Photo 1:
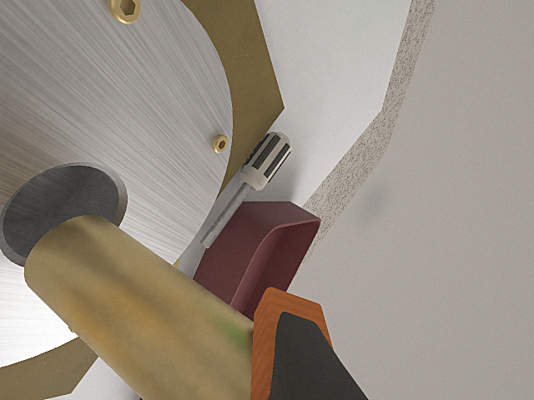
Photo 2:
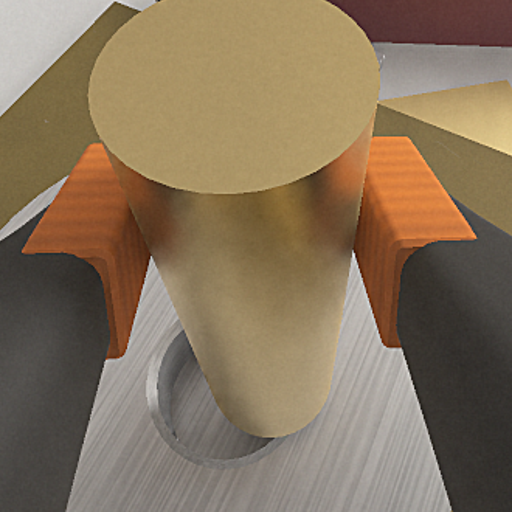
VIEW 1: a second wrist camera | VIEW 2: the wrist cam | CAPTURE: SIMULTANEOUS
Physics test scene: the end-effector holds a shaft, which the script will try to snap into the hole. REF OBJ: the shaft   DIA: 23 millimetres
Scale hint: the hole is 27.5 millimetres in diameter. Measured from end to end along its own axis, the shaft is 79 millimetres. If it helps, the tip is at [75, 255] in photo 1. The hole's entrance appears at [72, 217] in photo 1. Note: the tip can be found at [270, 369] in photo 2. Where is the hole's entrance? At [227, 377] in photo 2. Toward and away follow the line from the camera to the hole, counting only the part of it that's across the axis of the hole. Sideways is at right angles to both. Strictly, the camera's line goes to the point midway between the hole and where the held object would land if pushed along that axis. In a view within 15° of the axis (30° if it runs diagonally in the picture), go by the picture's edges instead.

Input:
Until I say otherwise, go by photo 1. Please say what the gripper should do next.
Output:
Tilt the shaft's back end 4° toward the bottom of the picture, pivoting on its tip. Move the shaft 6 mm toward the top of the picture and 6 mm to the near side. Then push it straight in.
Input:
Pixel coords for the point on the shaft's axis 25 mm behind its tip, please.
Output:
[141, 309]
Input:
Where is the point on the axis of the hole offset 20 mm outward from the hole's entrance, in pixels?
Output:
[118, 260]
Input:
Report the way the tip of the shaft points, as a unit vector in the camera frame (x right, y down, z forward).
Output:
[-0.83, -0.42, 0.38]
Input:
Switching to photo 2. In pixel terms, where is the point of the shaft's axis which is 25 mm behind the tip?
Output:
[264, 321]
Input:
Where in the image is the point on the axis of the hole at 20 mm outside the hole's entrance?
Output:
[221, 349]
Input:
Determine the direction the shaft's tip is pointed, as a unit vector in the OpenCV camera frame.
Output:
[0.03, 0.62, 0.78]
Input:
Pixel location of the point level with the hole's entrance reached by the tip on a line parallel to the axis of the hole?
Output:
[270, 375]
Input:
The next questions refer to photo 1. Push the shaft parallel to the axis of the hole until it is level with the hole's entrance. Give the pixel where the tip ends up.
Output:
[65, 245]
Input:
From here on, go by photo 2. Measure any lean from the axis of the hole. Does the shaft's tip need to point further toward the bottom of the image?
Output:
No
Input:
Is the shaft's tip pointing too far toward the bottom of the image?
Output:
Yes
